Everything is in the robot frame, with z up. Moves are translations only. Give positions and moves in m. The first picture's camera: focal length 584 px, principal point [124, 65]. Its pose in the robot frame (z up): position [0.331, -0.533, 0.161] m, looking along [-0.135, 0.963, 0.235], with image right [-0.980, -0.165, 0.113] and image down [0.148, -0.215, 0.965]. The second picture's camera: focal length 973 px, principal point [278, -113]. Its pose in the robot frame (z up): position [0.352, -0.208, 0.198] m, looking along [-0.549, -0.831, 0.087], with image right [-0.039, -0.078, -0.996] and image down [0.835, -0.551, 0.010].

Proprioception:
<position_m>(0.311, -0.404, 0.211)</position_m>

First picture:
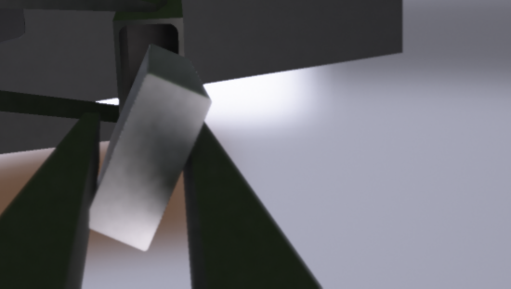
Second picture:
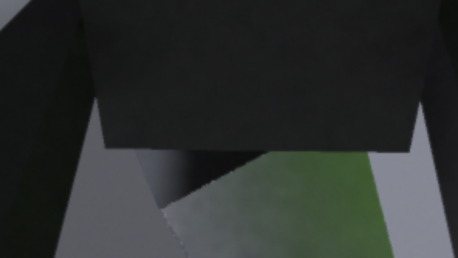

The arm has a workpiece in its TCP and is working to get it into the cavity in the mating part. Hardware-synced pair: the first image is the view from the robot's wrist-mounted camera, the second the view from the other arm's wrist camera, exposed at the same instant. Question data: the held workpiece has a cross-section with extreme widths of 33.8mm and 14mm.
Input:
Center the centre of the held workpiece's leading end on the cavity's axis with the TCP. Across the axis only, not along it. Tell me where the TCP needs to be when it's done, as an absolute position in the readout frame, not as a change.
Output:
(0.311, -0.404, 0.208)
